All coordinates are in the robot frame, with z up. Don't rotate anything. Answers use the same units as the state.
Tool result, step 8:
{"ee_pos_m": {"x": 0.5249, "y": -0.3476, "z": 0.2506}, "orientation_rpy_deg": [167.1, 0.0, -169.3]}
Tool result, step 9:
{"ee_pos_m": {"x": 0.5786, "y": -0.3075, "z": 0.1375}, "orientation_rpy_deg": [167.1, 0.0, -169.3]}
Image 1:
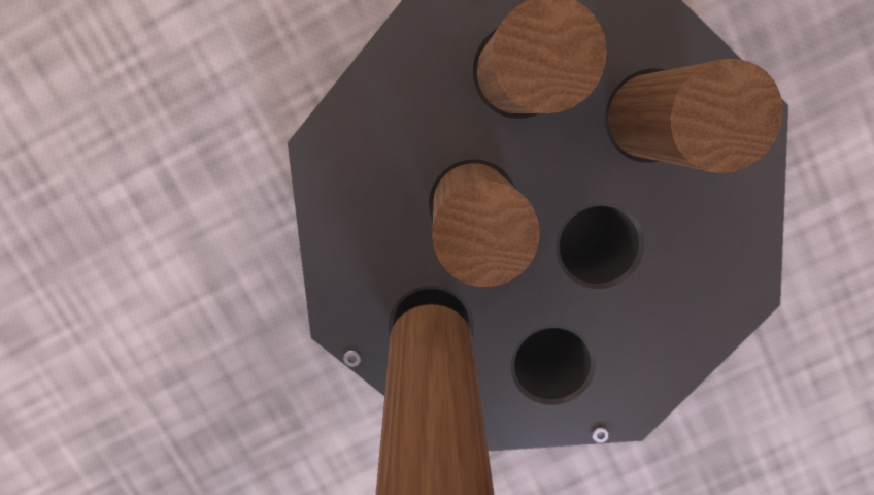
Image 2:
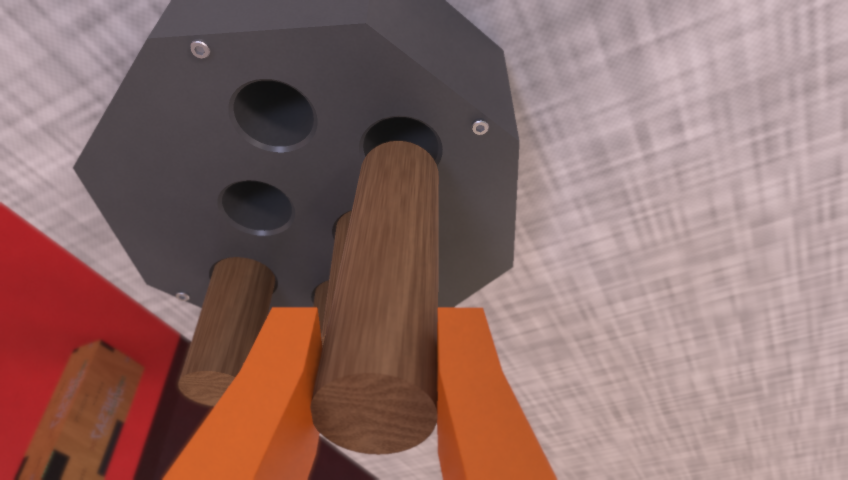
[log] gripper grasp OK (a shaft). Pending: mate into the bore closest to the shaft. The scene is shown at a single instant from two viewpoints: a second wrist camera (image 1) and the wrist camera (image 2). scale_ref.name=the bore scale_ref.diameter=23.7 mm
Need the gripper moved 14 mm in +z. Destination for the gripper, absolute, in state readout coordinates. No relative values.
{"x": 0.5786, "y": -0.3075, "z": 0.1515}
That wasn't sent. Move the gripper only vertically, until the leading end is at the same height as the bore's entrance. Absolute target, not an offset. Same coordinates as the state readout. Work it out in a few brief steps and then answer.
Now at {"x": 0.5786, "y": -0.3075, "z": 0.1375}
Move by {"x": 0.0000, "y": 0.0000, "z": -0.0123}
x: 0.5786 + 0.0000 = 0.5786
y: -0.3075 + 0.0000 = -0.3075
z: 0.1375 - 0.0123 = 0.1252
Answer: {"x": 0.5786, "y": -0.3075, "z": 0.1252}
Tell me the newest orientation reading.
[167.1, 0.0, -169.3]
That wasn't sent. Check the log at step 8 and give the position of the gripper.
{"x": 0.5249, "y": -0.3476, "z": 0.2506}
